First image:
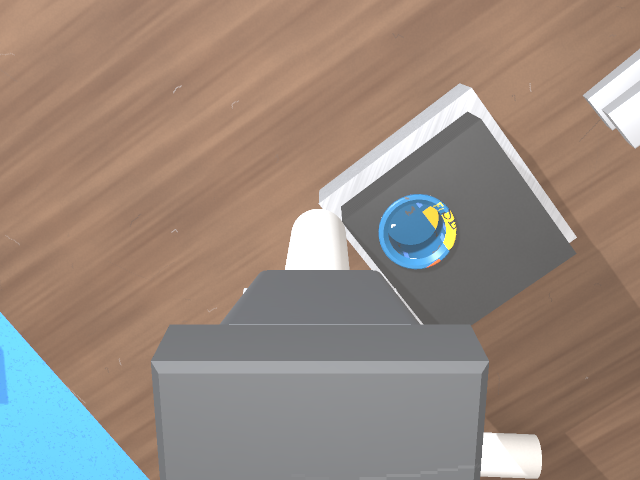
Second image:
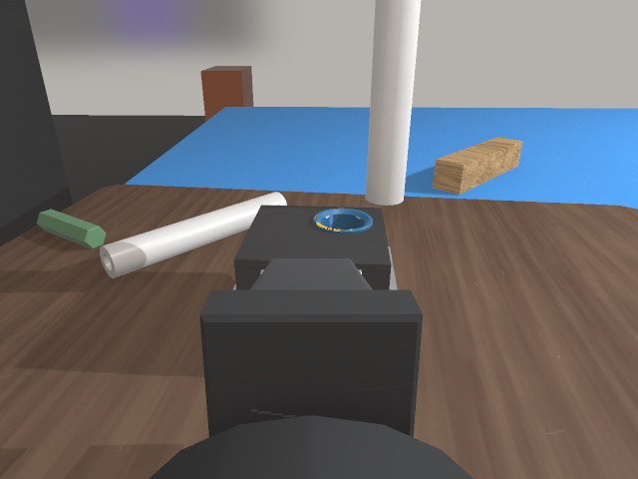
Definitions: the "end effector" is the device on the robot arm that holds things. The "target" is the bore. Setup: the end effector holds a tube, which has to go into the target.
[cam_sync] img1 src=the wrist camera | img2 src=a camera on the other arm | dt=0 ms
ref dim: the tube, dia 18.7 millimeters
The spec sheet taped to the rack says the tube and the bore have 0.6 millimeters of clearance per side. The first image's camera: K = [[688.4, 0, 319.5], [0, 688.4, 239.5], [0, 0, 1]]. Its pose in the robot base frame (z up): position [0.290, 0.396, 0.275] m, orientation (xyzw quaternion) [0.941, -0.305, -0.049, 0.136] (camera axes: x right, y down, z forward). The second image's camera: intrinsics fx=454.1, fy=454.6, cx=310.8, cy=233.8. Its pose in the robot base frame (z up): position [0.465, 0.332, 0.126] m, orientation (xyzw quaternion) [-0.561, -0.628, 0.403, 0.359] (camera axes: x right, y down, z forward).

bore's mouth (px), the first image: [417, 232]
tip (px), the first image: [318, 235]
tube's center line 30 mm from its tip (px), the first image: [317, 263]
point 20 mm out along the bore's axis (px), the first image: [425, 250]
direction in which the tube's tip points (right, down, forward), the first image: [0.01, -0.29, 0.96]
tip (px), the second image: [384, 198]
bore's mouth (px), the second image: [342, 218]
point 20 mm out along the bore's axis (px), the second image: [344, 175]
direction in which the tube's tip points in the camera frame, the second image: [0.00, 0.91, 0.42]
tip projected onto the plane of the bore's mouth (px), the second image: [384, 198]
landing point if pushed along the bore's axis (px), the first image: [318, 235]

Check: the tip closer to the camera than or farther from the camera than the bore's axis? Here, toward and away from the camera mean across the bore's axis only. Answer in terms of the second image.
farther

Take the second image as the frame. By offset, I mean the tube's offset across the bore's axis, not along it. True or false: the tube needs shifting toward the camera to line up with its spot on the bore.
True

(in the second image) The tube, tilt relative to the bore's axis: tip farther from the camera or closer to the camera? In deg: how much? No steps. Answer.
0.0°

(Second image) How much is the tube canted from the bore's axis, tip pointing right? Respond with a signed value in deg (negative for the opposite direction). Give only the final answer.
0.0

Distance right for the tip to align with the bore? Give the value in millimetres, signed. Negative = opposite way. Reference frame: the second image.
-19

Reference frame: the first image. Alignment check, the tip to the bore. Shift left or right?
right

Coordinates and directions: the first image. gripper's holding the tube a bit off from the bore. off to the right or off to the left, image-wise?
to the left
